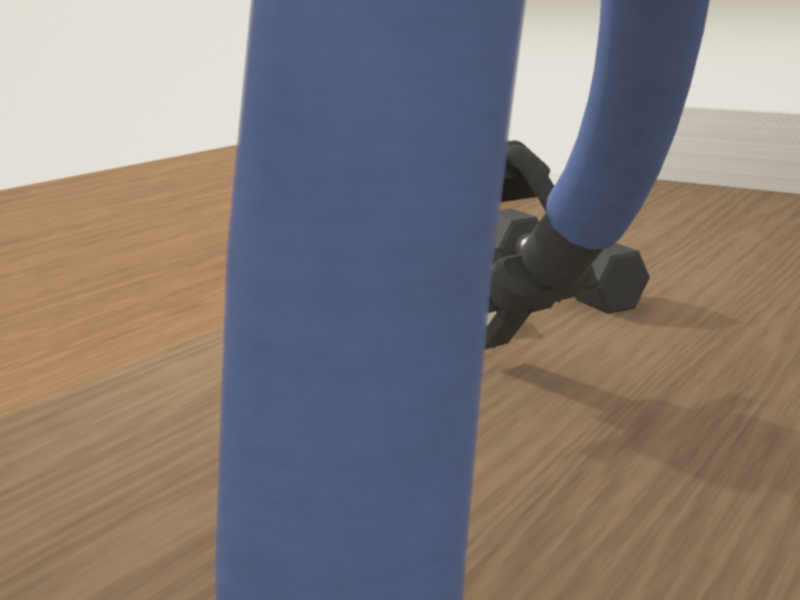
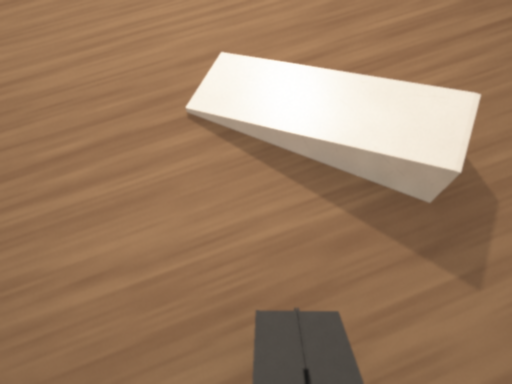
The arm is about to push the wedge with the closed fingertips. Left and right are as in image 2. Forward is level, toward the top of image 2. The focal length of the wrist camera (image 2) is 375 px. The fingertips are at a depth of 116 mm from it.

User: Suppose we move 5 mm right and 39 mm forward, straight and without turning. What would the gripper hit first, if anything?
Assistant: Nothing

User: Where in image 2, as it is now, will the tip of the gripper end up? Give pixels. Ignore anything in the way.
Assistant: (305, 205)

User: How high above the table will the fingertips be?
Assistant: 14 mm

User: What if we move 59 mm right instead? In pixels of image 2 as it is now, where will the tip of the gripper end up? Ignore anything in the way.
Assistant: (487, 320)

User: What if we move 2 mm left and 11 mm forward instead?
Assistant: (289, 286)

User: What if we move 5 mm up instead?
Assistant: (297, 319)
